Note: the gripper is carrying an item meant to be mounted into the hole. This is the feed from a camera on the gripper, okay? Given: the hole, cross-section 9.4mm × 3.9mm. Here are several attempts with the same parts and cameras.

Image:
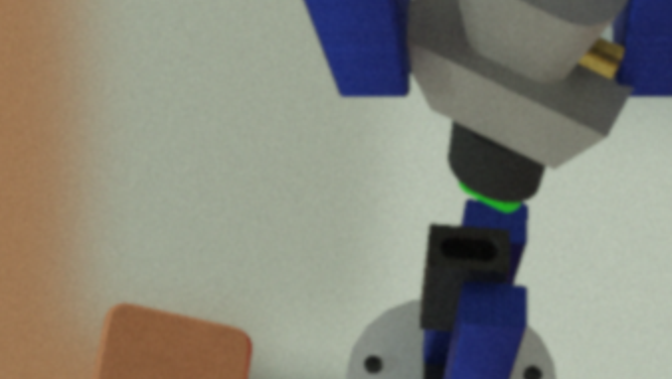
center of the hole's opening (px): (469,247)
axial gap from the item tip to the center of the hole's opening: 29 mm

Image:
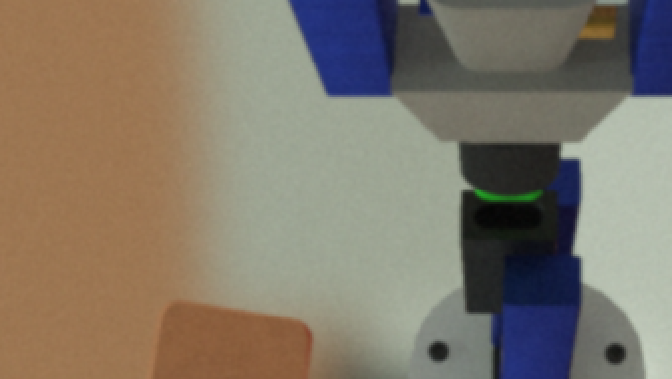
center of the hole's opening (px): (508,214)
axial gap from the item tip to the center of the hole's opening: 6 mm

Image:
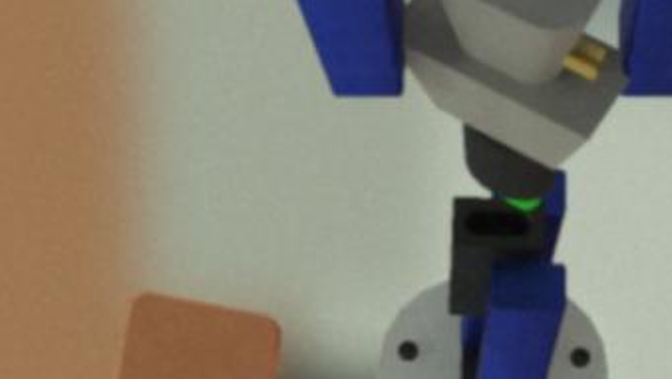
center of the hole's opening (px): (498,222)
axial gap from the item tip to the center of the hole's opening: 11 mm

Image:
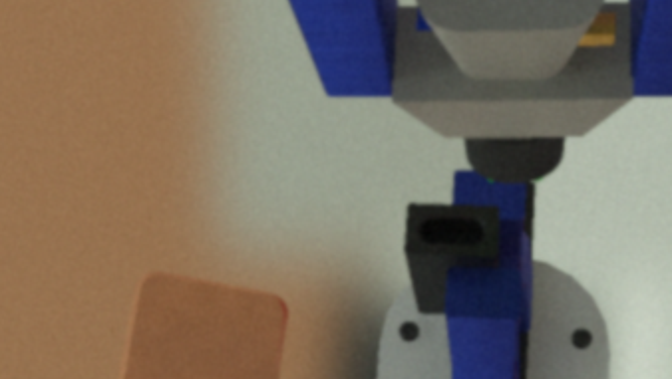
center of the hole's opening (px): (451,229)
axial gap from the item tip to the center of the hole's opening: 11 mm

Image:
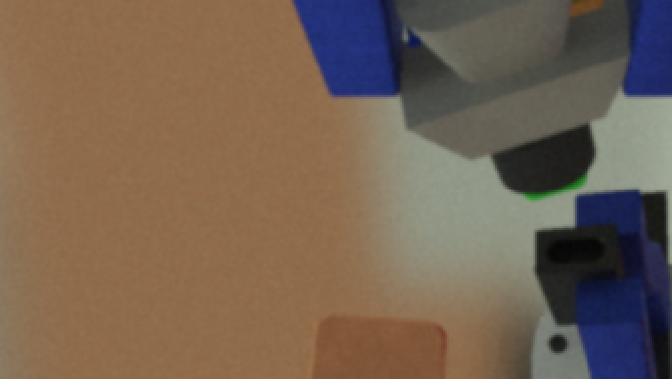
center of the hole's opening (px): (575,249)
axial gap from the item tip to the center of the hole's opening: 29 mm

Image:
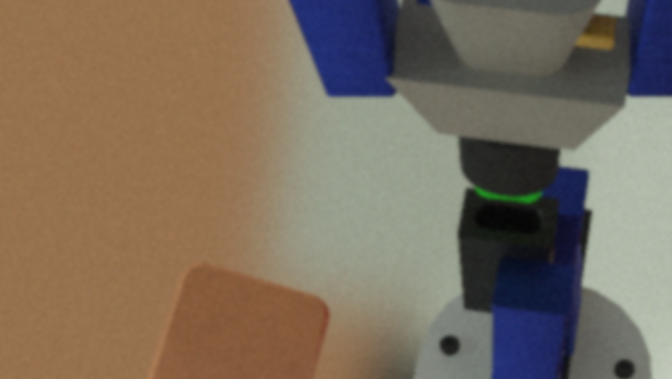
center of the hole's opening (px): (508,217)
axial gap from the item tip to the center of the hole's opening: 7 mm

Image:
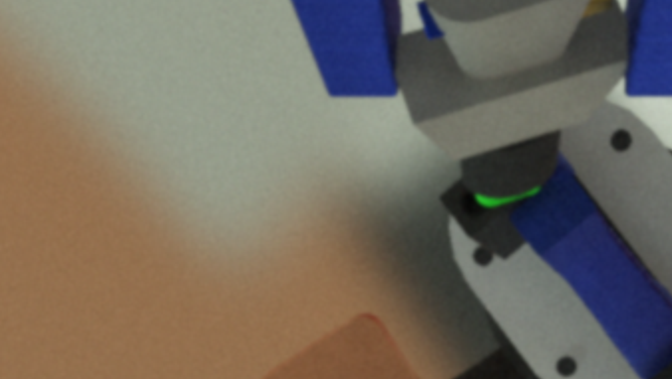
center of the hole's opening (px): (488,188)
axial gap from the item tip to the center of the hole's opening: 12 mm

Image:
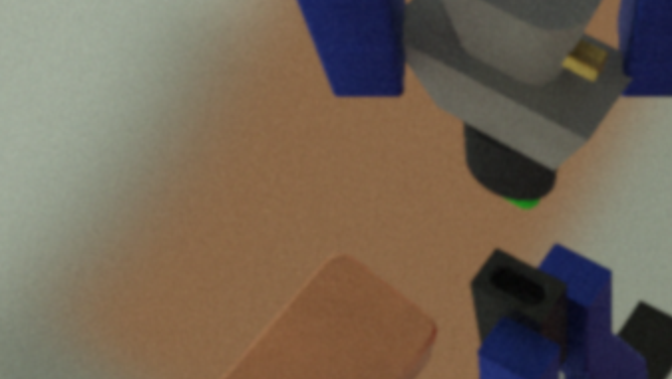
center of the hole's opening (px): (518,284)
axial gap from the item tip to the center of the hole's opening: 23 mm
